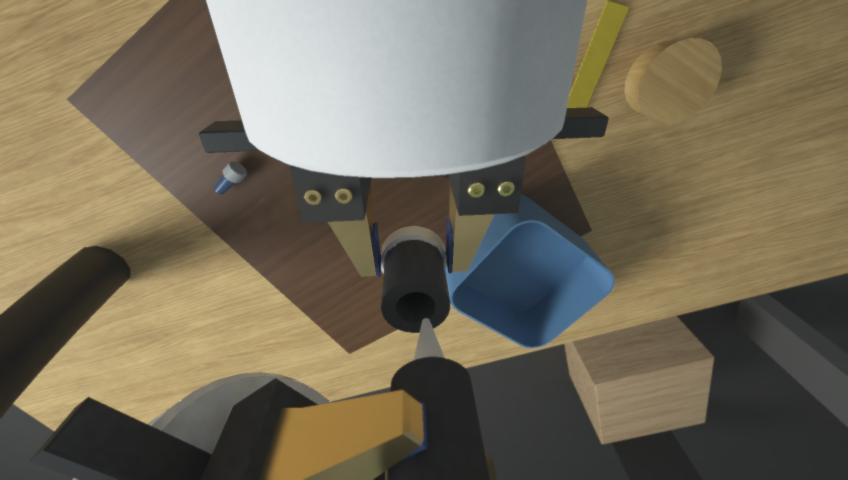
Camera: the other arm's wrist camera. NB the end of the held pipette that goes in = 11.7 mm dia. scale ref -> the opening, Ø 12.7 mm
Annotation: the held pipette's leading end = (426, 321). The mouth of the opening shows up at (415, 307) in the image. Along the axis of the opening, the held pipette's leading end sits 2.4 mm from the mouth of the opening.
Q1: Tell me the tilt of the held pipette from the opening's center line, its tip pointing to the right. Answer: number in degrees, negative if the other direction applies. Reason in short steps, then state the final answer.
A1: Tip at (426, 321)
30 mm back along its center line: (432, 408)
If it were straight, that would be at (432, 408)
The difference has a component of 0.0 px to the right
At about 4.13 px/mm, that's 0.0 / 4.13 = 0.0 mm
Its back end leans asin(0.0 / 30) = 0° that way
Answer: 0
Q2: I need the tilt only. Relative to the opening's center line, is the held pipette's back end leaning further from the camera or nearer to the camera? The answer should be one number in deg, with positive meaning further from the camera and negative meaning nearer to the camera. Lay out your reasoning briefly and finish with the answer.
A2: If it were straight, the held pipette would be seen about 44° from end-on
It's seen about 44° from end-on
Its back end leans 44 - 44 = 0°
Answer: 0
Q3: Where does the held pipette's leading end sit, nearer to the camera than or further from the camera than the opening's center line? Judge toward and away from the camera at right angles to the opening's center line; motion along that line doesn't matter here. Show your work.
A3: Tip at (426, 321), opening at (415, 307)
Gap along the axis ≈ 2.4 mm
Pushed straight in, it lands at (425, 315)
Its miss has a component of 8.6 px further from the camera
Scale that way ≈ 2.39 px/mm
Offset = 8.6 / 2.39 = 3.6 mm
Answer: further
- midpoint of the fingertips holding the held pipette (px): (456, 446)
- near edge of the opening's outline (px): (414, 292)
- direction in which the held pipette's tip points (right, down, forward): [-0.05, -0.51, 0.86]
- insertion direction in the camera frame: [-0.05, -0.51, 0.86]
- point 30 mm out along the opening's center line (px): (419, 391)
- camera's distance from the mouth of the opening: 11.5 cm
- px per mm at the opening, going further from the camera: 2.4
